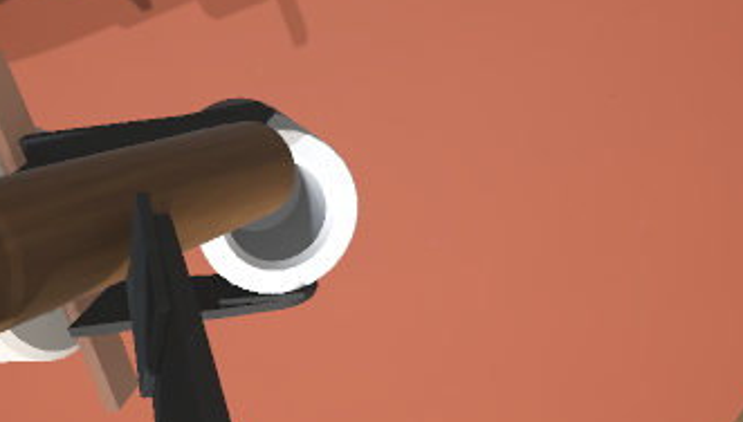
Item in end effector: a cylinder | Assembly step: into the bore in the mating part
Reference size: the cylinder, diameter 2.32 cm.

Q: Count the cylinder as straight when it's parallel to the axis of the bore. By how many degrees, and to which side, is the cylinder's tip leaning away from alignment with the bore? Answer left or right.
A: 39 degrees, right

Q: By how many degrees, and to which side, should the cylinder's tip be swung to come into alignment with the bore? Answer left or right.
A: 39 degrees, left

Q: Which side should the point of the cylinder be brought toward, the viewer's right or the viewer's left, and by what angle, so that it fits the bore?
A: The viewer's left, 39°

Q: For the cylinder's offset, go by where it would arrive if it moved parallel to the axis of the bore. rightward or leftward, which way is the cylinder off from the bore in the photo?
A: leftward

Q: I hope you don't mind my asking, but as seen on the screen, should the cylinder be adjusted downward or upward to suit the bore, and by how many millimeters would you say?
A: Downward, 15.1 mm

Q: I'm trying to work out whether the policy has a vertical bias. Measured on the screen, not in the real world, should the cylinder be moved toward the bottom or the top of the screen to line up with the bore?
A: Bottom
